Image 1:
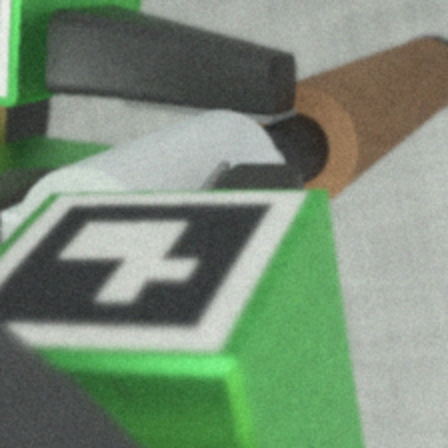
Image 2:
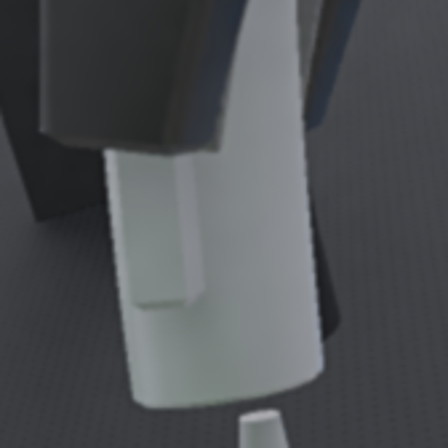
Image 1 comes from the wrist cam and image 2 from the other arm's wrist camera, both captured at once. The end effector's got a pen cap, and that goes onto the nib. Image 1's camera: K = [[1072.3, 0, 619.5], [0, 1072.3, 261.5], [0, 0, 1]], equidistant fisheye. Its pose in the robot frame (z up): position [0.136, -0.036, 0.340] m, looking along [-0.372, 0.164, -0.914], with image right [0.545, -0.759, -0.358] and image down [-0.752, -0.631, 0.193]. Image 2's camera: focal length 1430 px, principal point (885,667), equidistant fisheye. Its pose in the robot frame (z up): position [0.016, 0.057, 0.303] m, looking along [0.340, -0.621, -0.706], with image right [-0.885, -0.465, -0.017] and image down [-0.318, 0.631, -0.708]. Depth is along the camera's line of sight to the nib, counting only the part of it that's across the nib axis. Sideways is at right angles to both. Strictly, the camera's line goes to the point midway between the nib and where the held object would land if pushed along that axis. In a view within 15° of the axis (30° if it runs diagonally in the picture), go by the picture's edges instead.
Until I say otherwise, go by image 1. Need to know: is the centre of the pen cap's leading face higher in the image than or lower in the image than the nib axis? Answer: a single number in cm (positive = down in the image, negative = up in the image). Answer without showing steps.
-0.17

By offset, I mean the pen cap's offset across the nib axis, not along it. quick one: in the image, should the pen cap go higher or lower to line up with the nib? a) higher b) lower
b

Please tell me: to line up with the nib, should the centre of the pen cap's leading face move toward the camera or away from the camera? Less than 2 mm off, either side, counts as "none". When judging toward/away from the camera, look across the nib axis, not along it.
none

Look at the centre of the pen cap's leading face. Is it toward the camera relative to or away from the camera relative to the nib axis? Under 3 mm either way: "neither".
neither
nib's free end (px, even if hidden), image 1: (244,178)
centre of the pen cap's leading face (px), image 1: (224,170)
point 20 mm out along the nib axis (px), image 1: (167,224)
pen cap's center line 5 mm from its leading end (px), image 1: (206,179)
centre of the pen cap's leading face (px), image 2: (228,384)
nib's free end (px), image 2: (259,416)
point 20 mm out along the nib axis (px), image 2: (228,93)
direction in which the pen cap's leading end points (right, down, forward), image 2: [0.01, 0.92, 0.40]
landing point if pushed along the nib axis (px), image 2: (233,422)
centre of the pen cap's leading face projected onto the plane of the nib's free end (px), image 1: (232,165)
